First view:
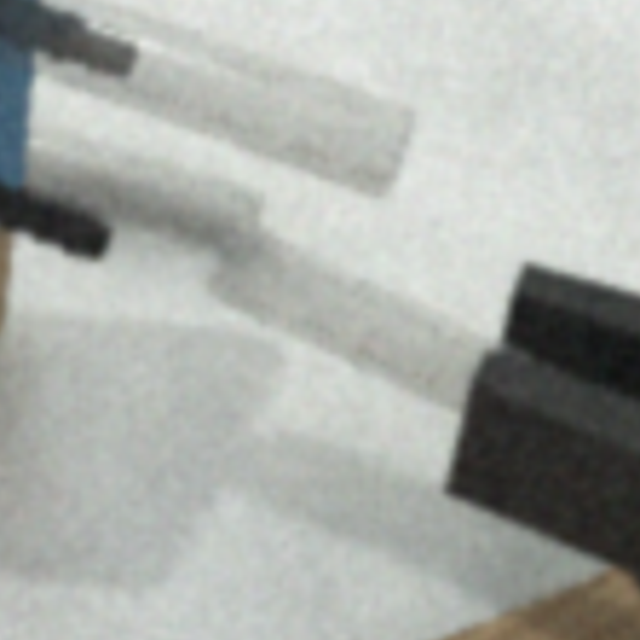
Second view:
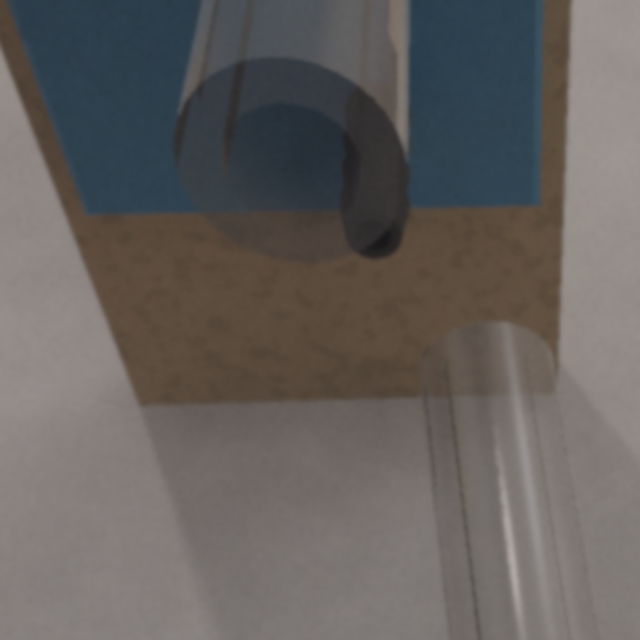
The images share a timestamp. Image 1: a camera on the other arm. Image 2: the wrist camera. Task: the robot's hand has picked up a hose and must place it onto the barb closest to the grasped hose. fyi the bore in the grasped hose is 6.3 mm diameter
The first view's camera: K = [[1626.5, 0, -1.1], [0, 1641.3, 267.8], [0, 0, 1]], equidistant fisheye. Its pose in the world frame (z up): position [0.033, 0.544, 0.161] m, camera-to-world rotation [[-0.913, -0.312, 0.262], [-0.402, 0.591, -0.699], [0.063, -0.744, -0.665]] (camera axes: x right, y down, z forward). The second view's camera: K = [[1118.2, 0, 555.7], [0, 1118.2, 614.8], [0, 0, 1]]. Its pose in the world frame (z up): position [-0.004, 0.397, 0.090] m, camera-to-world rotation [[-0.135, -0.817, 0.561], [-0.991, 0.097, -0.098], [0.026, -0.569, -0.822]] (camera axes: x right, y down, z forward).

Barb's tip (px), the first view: (105, 244)
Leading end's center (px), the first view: (221, 256)
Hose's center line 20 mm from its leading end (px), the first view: (367, 325)
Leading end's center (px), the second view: (485, 363)
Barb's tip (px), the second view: (373, 235)
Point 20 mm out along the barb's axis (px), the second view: (367, 413)
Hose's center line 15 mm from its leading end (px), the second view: (509, 531)
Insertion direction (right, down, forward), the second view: [-0.07, -0.82, 0.57]
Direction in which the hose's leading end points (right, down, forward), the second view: [-0.14, -0.90, 0.42]
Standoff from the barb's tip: 12 mm
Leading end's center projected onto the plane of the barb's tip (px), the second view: (480, 260)
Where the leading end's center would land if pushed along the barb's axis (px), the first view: (131, 222)

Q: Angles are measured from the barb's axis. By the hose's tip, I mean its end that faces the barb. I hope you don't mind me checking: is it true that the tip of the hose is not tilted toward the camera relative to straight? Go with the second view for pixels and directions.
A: No

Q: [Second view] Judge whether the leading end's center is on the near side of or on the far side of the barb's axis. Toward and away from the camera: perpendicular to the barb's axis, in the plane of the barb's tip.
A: Far side

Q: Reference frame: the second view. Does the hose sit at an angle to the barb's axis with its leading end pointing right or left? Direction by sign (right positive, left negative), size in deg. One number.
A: -5

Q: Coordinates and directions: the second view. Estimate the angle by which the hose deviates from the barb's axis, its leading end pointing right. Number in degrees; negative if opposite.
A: -5

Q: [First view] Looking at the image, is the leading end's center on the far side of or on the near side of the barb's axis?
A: Far side

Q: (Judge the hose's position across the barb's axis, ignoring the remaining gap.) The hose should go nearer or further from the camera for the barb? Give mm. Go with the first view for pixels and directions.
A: Nearer, 8 mm.
